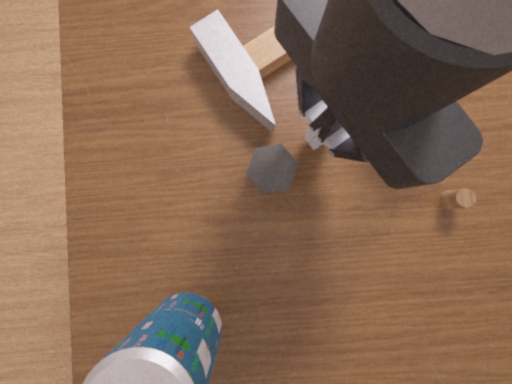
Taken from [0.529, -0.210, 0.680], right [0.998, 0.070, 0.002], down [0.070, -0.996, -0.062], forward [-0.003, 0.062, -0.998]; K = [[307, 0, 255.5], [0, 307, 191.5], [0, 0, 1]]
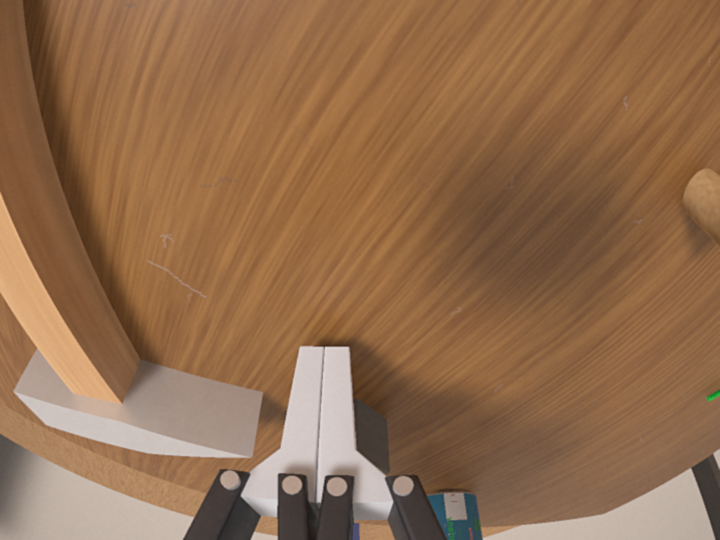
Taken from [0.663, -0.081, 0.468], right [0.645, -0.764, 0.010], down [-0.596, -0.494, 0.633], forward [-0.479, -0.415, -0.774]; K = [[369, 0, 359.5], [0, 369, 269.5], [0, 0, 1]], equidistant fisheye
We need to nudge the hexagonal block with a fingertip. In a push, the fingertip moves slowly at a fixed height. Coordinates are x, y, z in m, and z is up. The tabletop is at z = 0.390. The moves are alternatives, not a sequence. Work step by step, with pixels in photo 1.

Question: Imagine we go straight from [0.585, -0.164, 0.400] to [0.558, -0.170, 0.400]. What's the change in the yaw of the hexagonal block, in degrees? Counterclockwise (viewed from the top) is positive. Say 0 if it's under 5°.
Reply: Center of mass: [271, 170]
Path: [319, 165] to [290, 170]
Looking along the push, its line passes 0.003 m left of the center of mass.
That leaves almost no lever to turn it.
Answer: 0

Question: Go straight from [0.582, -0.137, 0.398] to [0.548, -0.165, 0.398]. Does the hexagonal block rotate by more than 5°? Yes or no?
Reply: Center of mass: [271, 170]
Path: [317, 137] to [279, 164]
The line of the push goes through the center of mass.
That leaves almost no lever to turn it.
Answer: No

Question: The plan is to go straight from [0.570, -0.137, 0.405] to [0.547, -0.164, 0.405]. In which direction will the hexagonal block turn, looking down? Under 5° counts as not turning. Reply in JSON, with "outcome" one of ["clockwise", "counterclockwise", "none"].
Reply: Center of mass: [271, 170]
Path: [305, 134] to [279, 161]
The line of the push goes through the center of mass.
That leaves almost no lever to turn it.
Answer: {"outcome": "none"}
